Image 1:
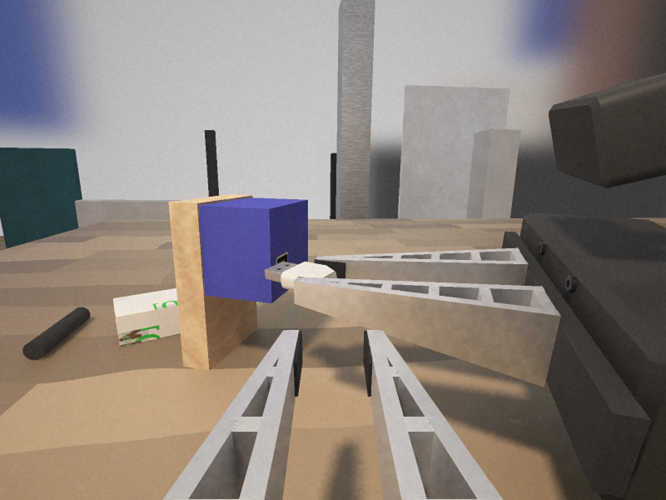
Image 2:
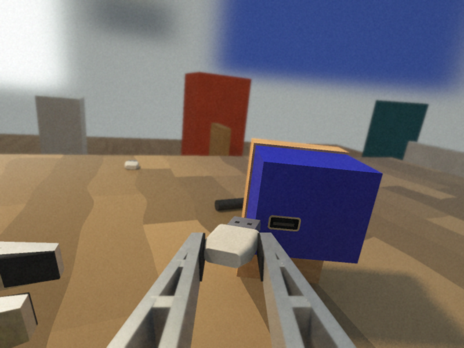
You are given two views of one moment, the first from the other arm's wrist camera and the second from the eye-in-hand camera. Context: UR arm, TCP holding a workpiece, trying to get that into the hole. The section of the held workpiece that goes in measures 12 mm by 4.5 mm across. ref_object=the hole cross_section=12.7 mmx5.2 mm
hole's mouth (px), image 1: (282, 261)
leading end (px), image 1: (274, 270)
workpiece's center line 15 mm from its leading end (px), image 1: (299, 275)
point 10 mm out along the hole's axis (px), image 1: (301, 262)
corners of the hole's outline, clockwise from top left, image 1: (276, 259), (287, 253), (287, 263), (277, 269)
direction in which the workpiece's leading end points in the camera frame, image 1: [-0.81, -0.12, 0.57]
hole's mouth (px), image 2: (284, 223)
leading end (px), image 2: (247, 222)
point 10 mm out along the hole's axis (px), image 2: (289, 234)
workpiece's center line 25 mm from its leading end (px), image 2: (226, 251)
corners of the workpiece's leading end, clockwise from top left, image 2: (234, 215), (260, 219), (260, 229), (233, 225)
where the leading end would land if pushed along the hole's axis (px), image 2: (246, 218)
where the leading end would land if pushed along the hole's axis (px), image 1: (266, 269)
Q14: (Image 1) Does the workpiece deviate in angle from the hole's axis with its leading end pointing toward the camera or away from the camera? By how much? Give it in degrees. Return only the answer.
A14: away, 19.5°
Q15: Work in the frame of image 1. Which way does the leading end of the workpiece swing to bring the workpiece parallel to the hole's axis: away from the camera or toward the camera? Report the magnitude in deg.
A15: toward, 19.5°
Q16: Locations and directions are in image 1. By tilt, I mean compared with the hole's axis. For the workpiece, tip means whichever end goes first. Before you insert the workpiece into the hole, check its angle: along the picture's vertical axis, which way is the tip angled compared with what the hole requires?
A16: Up
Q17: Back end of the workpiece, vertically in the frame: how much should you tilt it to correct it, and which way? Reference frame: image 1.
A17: 4.6°, up
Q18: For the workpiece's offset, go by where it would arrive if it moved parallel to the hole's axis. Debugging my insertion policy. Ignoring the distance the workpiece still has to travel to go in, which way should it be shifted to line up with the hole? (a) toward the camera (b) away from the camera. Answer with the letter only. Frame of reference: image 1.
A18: b
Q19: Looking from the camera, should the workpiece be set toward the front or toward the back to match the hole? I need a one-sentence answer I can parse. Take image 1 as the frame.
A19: It should be set toward the back.
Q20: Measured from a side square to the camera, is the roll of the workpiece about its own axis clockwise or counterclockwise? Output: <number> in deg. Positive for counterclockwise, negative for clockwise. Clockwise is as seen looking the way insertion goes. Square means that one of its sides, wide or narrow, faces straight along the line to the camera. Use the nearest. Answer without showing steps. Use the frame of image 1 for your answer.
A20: 27.3
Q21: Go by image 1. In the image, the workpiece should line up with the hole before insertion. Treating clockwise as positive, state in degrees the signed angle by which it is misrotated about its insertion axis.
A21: -5.9°
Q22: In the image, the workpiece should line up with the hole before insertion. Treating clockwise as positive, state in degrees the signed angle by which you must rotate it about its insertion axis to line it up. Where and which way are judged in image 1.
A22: +5.9°
